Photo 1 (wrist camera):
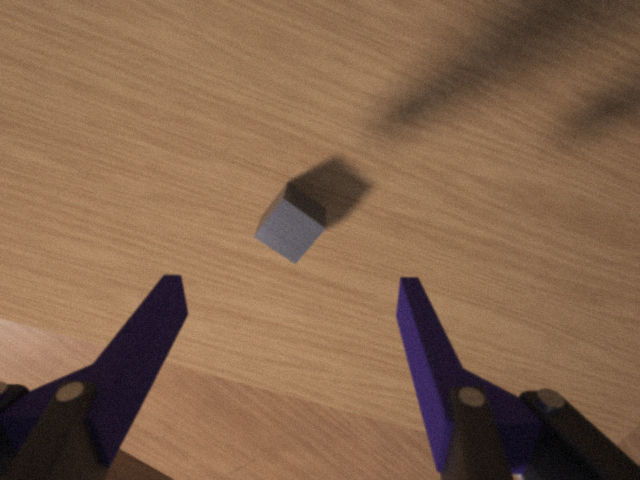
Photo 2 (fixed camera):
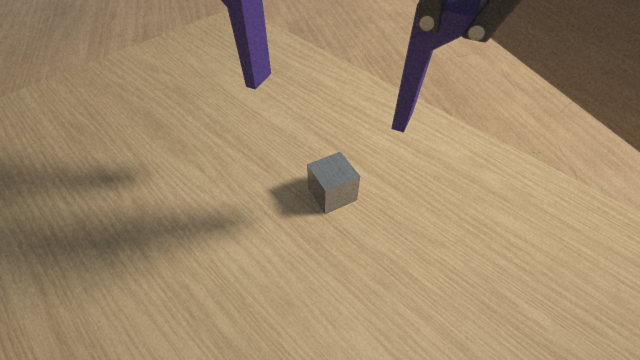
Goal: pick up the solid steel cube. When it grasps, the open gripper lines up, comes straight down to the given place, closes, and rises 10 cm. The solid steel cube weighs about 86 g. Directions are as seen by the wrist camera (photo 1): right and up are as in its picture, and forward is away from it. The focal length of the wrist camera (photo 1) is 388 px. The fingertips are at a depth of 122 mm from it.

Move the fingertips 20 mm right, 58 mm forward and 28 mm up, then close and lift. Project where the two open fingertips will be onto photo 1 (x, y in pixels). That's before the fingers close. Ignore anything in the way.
(272, 217) and (416, 218)

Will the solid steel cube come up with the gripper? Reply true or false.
false
